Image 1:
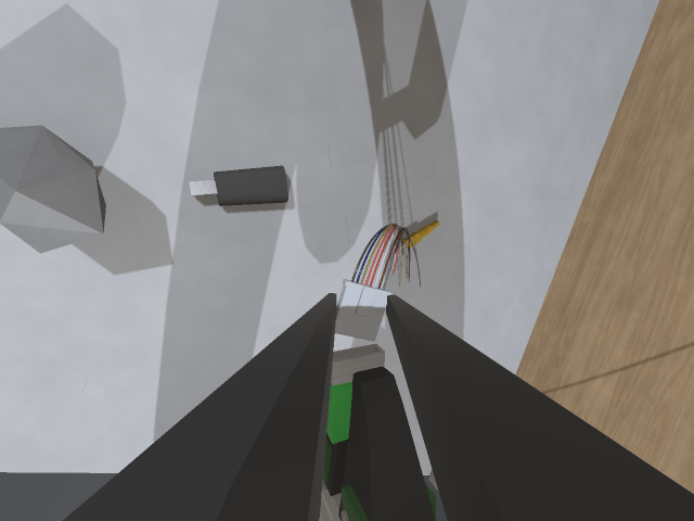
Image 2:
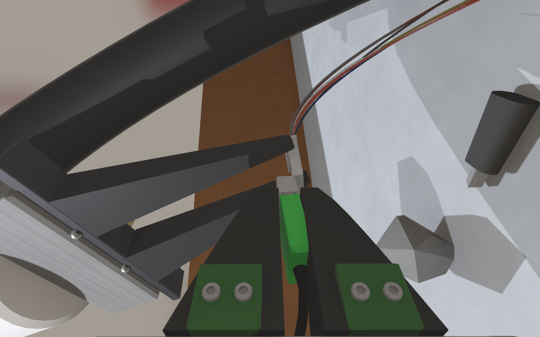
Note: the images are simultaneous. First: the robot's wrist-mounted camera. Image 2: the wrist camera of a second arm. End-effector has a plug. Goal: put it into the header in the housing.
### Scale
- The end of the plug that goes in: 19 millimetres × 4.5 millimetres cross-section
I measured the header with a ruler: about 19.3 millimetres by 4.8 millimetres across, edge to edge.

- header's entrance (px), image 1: (356, 352)
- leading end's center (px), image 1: (352, 335)
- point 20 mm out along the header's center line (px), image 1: (357, 304)
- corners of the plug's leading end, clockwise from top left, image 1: (330, 328), (371, 337), (374, 341), (332, 333)
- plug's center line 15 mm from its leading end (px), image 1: (363, 301)
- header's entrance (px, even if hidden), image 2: (284, 195)
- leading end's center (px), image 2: (298, 186)
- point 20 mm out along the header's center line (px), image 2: (278, 167)
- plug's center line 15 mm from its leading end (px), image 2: (294, 159)
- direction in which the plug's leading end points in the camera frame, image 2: [0.09, 0.82, -0.56]
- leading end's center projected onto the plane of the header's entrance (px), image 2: (300, 191)
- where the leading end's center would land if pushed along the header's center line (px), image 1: (352, 343)
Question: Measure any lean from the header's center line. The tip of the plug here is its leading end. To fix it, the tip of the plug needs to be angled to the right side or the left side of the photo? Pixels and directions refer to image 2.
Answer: It needs to be angled to the right side.
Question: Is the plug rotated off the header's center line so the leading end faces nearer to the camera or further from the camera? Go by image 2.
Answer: further
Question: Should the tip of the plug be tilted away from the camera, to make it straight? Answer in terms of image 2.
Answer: No
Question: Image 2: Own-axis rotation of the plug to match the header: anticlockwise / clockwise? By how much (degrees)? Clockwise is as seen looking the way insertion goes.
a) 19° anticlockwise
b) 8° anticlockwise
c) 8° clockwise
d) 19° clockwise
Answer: b
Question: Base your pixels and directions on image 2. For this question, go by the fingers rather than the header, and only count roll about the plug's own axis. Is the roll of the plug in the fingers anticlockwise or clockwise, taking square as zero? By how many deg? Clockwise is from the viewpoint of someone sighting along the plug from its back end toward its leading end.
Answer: anticlockwise, 15°
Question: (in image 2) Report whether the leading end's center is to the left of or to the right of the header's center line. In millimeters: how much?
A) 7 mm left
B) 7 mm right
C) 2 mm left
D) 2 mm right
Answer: B
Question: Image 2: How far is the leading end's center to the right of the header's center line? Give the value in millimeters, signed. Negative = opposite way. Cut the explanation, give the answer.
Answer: 7
